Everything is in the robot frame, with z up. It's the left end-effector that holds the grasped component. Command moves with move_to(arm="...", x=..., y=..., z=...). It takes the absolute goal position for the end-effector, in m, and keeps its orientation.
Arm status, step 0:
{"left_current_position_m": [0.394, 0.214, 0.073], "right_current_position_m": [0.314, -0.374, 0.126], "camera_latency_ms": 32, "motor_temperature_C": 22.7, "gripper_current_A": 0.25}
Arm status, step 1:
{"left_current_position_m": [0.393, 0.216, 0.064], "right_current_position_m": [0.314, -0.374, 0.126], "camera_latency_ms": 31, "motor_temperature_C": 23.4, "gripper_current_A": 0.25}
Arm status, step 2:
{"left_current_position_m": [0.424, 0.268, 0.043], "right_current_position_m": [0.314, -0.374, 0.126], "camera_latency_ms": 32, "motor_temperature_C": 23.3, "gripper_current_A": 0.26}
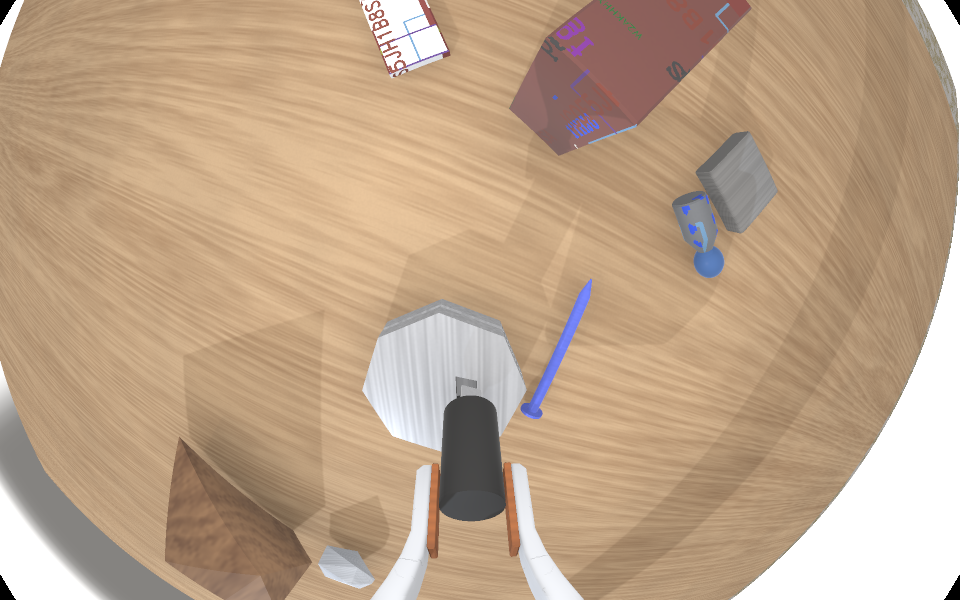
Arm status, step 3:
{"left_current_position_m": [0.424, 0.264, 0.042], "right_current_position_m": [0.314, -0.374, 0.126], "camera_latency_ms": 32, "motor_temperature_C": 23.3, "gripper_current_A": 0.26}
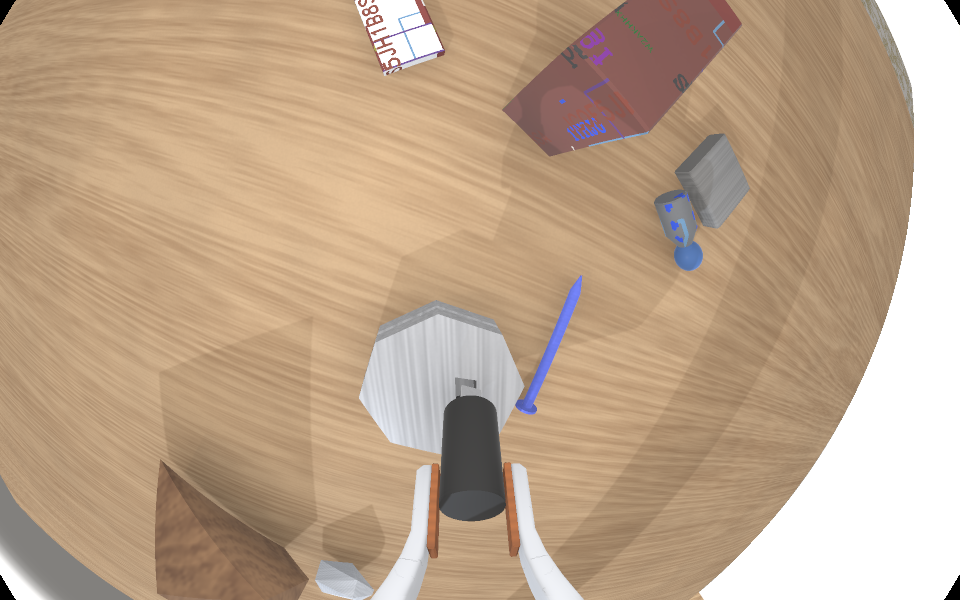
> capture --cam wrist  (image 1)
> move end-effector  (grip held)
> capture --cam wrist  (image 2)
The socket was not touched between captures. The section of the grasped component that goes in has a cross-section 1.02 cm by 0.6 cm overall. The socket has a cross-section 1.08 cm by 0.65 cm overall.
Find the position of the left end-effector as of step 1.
[0.393, 0.216, 0.064]
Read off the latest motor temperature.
23.3 C
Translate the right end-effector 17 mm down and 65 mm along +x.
move_to(arm="right", x=0.379, y=-0.374, z=0.109)
